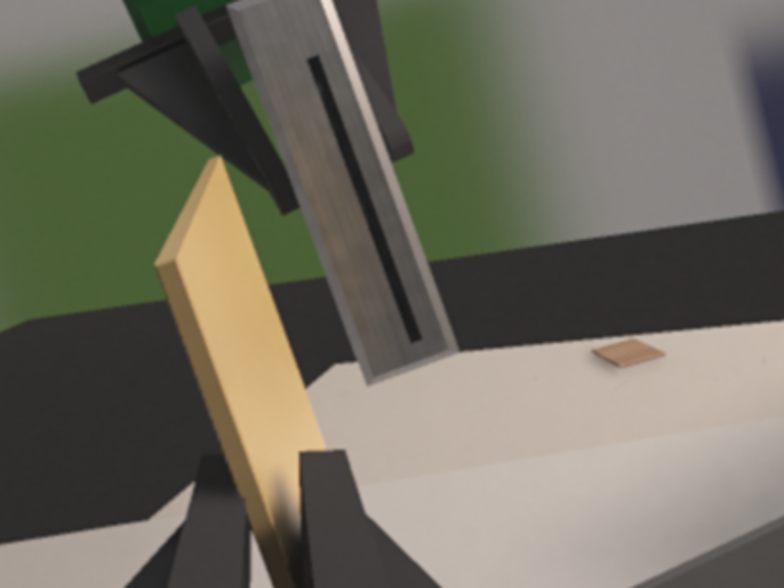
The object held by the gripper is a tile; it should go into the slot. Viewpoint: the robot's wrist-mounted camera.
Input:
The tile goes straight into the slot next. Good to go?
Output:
Not yet. Move the tile 0.019 m right and 0.019 m up in the image. Then guide it straight in.

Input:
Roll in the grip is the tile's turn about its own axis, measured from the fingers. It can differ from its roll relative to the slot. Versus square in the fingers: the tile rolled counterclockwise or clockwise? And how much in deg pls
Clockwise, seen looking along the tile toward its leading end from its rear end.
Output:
18 deg counterclockwise
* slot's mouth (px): (364, 200)
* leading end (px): (267, 302)
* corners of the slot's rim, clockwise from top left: (306, 58), (318, 54), (423, 339), (410, 343)
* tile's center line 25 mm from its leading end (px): (268, 340)
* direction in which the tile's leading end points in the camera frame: [-0.02, -0.04, 1.00]
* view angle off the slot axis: 10 deg

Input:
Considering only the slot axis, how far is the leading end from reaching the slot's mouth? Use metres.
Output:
Unclear when looking along the axis: about 0.000 to 0.014 m. A side view would settle it.
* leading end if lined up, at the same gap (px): (367, 202)
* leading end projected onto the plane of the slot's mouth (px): (267, 297)
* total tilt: 0 deg
